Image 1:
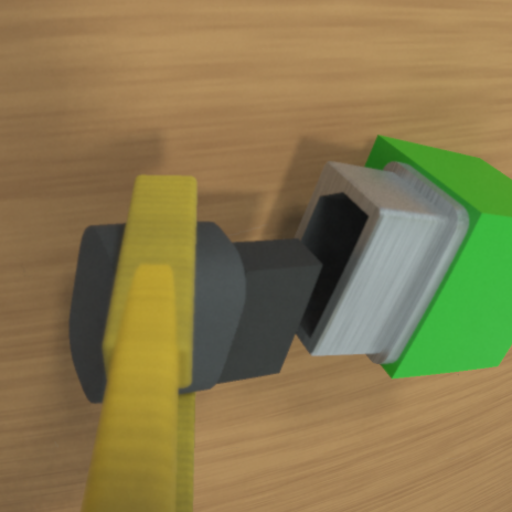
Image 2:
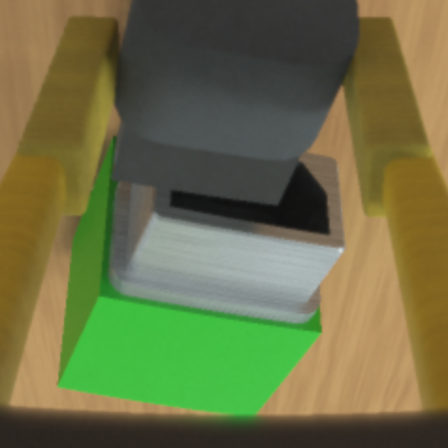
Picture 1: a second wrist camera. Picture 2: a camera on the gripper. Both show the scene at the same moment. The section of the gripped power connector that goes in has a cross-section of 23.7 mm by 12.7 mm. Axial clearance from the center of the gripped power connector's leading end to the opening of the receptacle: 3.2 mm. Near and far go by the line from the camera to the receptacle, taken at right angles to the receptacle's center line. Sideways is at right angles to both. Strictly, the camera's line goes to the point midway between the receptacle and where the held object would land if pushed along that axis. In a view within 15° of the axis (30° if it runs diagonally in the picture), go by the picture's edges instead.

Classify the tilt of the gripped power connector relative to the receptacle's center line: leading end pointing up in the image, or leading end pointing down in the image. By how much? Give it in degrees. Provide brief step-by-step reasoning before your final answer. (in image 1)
Leading end at x=282, y=299
30 mm back along its center line: x=116, y=315
If it were straight, that would be at x=116, y=289
The difference has a component of 25.7 px down in the image
At about 6.55 px/mm, that's 25.7 / 6.55 = 3.9 mm
Its back end leans asin(3.9 / 30) = 7° that way, so its leading end points up in the image
So: up, 7 degrees
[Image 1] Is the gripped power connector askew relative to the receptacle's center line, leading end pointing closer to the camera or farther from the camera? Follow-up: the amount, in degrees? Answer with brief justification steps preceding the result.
Leading end at x=282, y=299
30 mm back along its center line: x=116, y=315
If it were straight, that would be at x=116, y=289
The difference has a component of 0.7 px closer to the camera
At about 2.21 px/mm, that's 0.7 / 2.21 = 0.3 mm
Its back end leans asin(0.3 / 30) = 1° that way, so its leading end points farther from the camera
So: farther, 1 degree
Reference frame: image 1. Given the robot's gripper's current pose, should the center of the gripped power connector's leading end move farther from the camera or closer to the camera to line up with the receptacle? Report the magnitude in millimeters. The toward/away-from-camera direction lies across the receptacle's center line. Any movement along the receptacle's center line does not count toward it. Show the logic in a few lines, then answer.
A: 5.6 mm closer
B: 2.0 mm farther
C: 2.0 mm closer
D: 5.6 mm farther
Image 1: leading end at x=282, y=299, receptacle at x=319, y=258
Image 2: leading end at x=197, y=157, receptacle at x=250, y=185
Let g be the gap along the axis, d the offset away from image 1's camera, and s the offset downward in image 1
s ≈ 7.3 mm
In image 1 it looks 5.7 mm out along the axis: 0.8 g + 0.6 d - 0.03 s = 5.7
In image 2 it looks -8.7 mm across the axis (right is positive): -0.84 d - 0.55 s = -8.7
Solving: g = 3.2 mm, d = 5.6 mm
So: A
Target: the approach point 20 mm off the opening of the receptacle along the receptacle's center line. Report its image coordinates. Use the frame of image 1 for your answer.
x=214, y=249
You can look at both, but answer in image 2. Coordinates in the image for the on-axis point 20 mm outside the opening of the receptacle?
x=298, y=99
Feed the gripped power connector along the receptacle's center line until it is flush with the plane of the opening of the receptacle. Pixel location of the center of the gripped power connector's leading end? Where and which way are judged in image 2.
x=190, y=170
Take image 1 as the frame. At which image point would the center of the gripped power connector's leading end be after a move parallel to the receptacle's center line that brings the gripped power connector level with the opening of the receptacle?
x=297, y=299
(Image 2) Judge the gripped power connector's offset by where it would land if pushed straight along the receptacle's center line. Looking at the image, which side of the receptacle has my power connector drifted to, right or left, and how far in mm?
Left, 8.8 mm
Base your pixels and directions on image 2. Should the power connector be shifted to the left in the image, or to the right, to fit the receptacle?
It should be shifted to the right.
